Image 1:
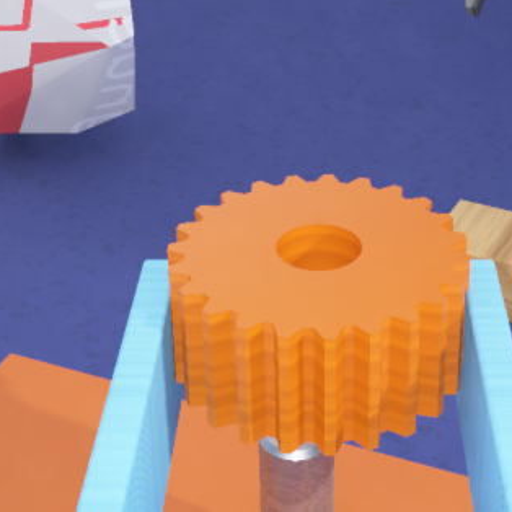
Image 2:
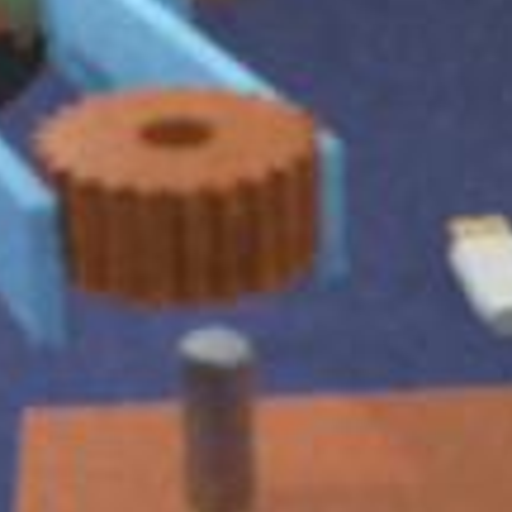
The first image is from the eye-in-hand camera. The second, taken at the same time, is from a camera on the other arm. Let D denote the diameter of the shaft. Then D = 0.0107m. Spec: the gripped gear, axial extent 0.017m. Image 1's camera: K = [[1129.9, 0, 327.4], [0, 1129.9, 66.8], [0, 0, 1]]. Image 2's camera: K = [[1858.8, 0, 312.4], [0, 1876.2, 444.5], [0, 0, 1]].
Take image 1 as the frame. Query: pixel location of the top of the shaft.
(296, 428)

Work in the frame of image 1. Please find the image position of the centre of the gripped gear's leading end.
(319, 353)

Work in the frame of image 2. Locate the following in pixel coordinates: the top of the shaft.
(214, 343)

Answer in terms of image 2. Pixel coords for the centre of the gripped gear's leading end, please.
(182, 246)

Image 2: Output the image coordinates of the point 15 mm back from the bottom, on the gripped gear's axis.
(177, 144)

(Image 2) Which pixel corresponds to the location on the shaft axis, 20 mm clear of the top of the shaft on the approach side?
(210, 213)

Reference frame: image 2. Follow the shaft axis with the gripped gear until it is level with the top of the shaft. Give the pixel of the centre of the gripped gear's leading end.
(186, 340)

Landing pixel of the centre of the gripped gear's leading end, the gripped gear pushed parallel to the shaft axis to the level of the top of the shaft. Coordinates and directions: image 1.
(319, 441)

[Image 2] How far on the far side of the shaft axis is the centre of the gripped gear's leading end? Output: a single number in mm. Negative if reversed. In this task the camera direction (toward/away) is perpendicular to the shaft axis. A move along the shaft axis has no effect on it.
1.1

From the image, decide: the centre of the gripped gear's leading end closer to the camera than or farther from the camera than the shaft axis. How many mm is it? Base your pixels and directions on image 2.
Farther, 1.1 mm
